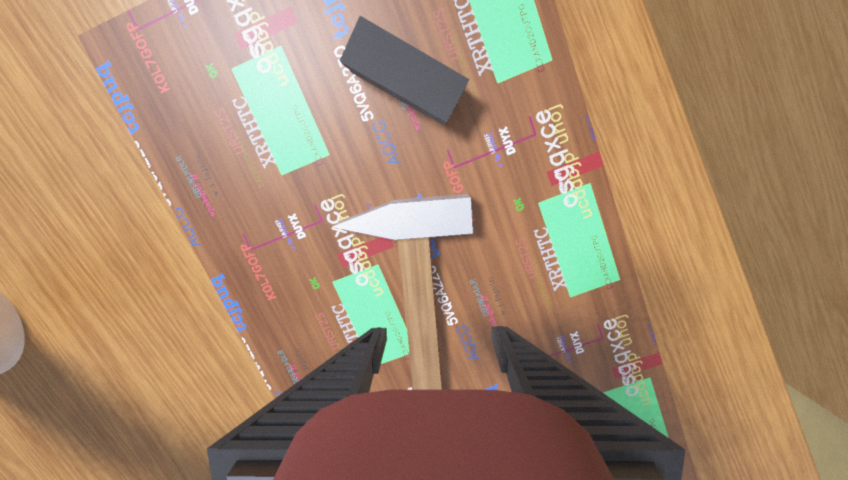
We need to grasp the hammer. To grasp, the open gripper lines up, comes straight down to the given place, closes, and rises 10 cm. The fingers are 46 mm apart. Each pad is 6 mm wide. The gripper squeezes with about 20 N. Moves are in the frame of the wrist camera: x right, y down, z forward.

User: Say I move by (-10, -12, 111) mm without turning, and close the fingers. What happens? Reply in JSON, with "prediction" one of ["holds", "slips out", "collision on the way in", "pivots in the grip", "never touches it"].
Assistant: {"prediction": "holds"}

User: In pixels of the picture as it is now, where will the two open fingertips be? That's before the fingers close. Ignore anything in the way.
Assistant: (387, 280) and (450, 279)

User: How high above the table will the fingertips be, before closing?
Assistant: 7 mm

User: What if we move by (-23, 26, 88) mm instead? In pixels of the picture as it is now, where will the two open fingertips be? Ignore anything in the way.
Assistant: (365, 340) and (433, 339)

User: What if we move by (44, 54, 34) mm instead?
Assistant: (475, 419) and (562, 419)

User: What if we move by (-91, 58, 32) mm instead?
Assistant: (220, 427) and (306, 427)

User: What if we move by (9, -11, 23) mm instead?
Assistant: (410, 300) and (501, 299)

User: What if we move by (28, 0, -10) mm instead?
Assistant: (451, 339) and (563, 338)

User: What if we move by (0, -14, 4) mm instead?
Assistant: (388, 300) and (489, 299)

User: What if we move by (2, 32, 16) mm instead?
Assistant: (393, 390) and (488, 390)
